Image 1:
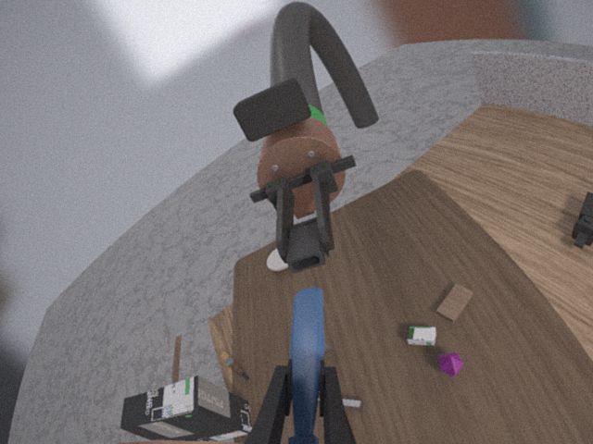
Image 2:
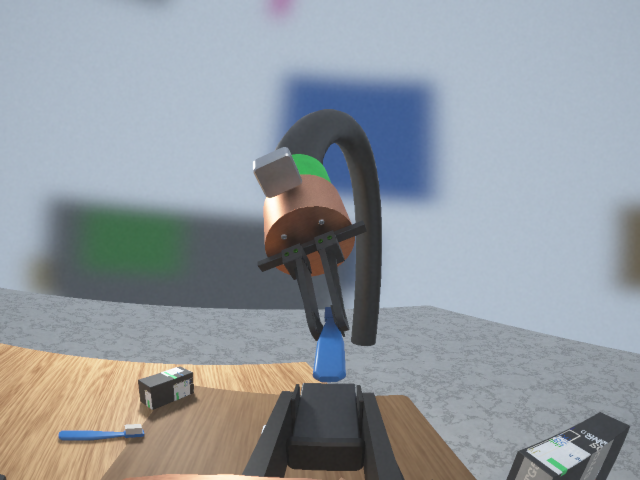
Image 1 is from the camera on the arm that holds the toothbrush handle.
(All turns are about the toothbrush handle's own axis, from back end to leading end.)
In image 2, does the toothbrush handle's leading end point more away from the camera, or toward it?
Toward

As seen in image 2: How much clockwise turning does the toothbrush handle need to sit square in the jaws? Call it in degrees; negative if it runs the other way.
-20
